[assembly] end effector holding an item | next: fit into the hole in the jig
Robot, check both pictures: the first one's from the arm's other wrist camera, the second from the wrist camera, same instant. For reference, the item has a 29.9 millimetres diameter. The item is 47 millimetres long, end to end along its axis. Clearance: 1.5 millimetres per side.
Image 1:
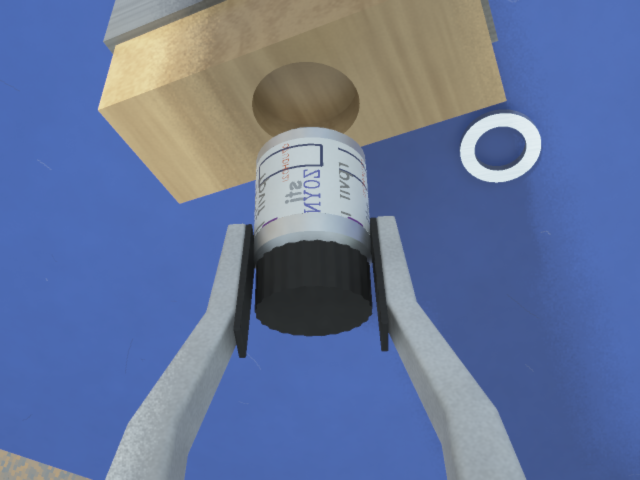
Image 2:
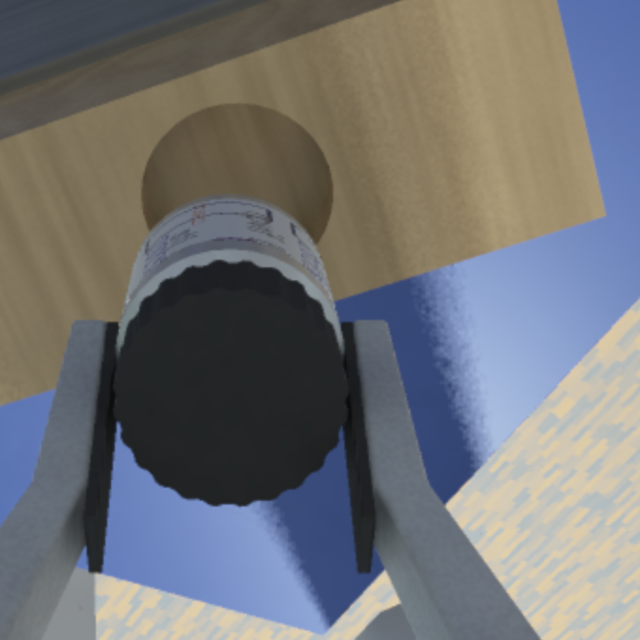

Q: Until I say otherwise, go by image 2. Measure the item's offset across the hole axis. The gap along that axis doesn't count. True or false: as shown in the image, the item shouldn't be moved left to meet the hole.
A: True

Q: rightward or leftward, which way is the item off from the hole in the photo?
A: leftward

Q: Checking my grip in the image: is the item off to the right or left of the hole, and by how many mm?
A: Left, 2 mm

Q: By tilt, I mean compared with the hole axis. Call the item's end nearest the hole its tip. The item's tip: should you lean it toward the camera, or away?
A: toward

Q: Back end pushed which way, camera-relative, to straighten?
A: Away from the camera.

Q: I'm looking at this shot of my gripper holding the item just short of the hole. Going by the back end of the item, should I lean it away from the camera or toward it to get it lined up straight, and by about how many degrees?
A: Away from the camera, 7°

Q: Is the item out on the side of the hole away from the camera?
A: Yes

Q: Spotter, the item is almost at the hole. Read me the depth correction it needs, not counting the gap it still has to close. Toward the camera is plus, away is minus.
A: +4 mm

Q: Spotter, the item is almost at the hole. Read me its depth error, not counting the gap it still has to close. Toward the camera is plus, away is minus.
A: -4 mm
